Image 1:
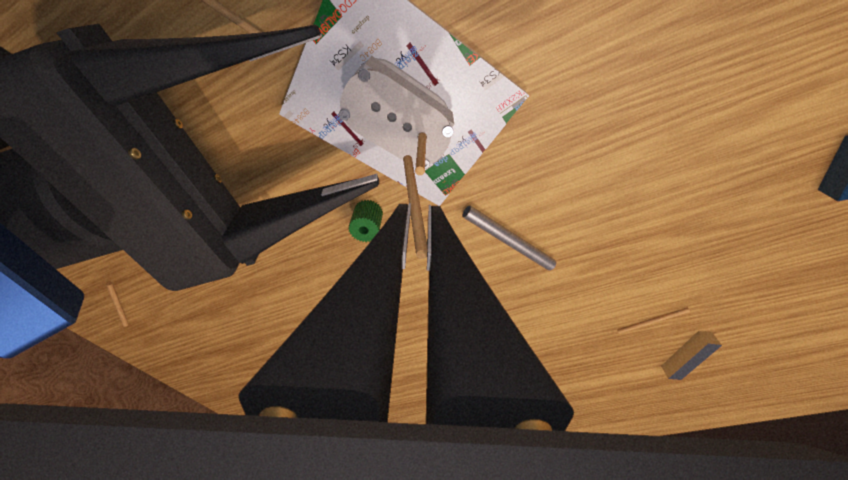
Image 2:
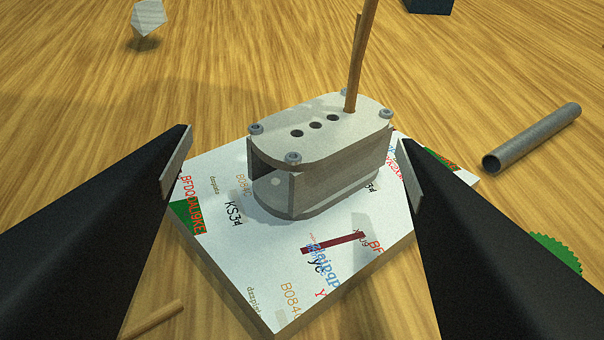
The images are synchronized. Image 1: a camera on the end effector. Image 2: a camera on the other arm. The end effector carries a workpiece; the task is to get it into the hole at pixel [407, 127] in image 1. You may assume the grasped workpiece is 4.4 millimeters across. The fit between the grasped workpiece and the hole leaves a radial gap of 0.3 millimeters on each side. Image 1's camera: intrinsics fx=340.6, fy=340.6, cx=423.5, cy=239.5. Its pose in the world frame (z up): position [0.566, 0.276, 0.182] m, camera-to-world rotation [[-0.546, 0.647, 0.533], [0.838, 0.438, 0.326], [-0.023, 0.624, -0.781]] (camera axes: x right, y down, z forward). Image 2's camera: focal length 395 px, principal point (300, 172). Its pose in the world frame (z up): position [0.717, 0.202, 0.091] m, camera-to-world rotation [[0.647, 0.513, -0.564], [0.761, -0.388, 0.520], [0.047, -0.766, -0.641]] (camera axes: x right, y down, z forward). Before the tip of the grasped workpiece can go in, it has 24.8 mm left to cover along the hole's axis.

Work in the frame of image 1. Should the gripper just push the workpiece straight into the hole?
Not yet. Swing the workpiece's rear end 8.7° left and 3.7° towards the camera, pivoting on its leading end. Move the workpiece 2.5 mm left and 5.5 mm towards the camera. Then guide it straight in.
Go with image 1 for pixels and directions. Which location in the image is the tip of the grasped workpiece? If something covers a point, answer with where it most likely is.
(407, 158)
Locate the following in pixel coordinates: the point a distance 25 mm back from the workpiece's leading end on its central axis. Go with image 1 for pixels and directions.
(412, 189)
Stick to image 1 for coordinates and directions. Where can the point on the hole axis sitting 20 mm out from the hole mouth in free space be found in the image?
(404, 143)
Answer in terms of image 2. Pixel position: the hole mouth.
(332, 117)
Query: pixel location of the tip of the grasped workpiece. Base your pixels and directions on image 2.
(356, 58)
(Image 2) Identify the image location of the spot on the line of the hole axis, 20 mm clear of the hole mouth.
(338, 69)
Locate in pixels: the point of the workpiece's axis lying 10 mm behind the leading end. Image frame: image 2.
(364, 29)
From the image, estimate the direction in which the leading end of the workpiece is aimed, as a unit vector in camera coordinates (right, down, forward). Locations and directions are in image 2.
[-0.17, 0.82, 0.55]
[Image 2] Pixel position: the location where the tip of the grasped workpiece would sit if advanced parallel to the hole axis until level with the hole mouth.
(348, 118)
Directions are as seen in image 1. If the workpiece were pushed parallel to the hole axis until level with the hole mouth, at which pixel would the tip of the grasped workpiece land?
(410, 138)
